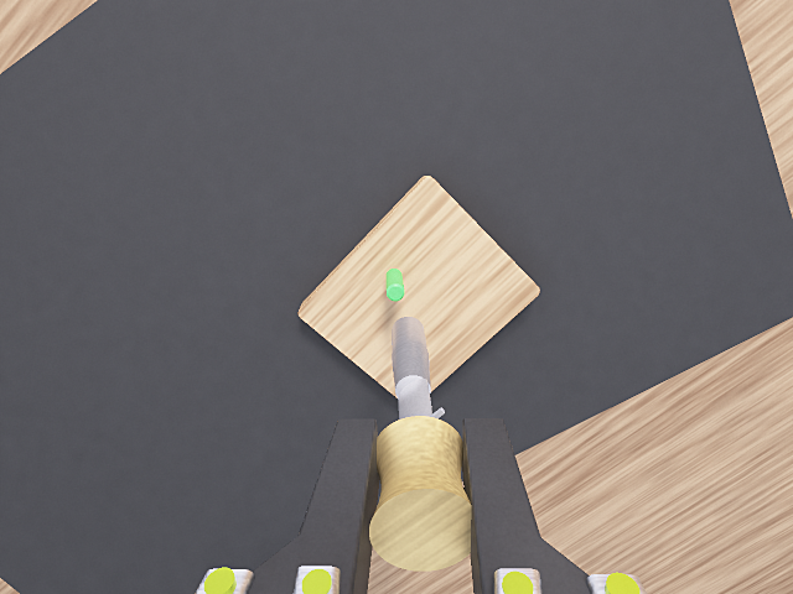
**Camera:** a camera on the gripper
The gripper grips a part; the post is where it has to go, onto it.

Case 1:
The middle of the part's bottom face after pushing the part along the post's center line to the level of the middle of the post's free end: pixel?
(404, 307)

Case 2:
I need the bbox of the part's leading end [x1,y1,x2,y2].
[391, 316, 424, 345]

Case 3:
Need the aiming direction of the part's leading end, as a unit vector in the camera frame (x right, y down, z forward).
[-0.02, -0.39, 0.92]

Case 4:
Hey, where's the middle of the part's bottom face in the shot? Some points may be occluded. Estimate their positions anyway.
(407, 330)

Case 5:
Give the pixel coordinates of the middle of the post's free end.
(395, 293)

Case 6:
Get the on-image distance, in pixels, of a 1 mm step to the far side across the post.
2.3

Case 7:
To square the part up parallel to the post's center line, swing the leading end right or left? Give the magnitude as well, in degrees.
Left, 1°

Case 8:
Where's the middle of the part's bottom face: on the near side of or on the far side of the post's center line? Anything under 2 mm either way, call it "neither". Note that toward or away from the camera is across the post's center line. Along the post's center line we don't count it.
Far side

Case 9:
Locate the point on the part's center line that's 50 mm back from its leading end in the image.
(415, 413)

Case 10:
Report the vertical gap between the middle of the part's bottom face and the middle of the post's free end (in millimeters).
25.6 mm

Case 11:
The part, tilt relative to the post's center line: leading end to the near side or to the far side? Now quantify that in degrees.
Near side, 3°

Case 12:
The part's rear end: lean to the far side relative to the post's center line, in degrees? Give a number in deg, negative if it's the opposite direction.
3
